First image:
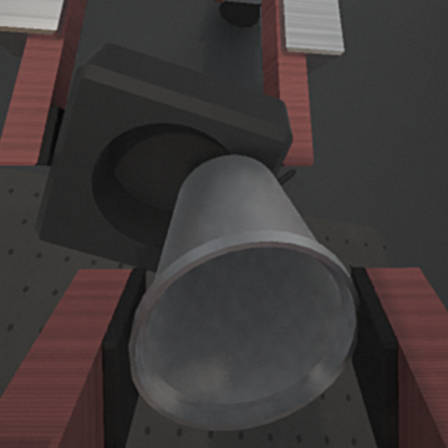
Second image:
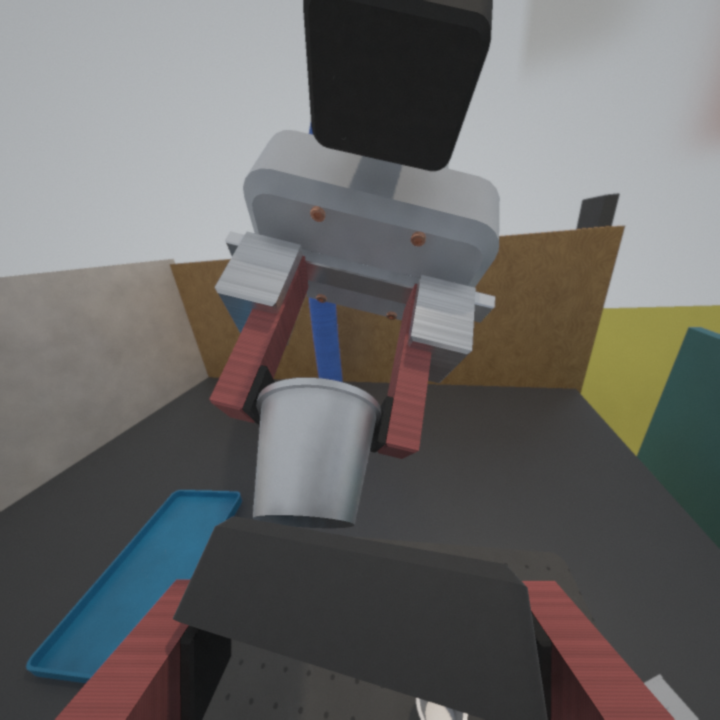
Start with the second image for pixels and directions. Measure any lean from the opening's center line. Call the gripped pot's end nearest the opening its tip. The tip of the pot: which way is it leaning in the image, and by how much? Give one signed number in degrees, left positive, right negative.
-8°
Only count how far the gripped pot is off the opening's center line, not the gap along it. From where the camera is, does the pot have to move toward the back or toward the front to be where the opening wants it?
back
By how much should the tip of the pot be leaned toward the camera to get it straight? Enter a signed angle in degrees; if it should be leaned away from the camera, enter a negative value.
4°
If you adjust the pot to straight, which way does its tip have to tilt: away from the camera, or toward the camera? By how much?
Toward the camera, 4 degrees
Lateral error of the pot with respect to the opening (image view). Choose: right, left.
Left
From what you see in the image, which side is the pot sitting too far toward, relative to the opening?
The left
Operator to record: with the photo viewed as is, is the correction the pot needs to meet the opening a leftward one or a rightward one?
Rightward
